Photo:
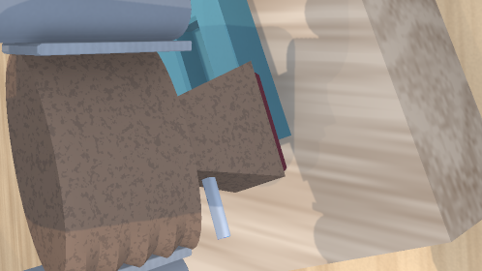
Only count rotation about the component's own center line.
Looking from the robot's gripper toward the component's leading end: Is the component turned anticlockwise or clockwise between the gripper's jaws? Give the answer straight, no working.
Anticlockwise
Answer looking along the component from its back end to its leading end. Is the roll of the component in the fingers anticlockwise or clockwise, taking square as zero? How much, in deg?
Anticlockwise, 22°
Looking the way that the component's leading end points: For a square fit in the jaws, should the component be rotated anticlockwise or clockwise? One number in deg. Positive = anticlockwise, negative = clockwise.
-22
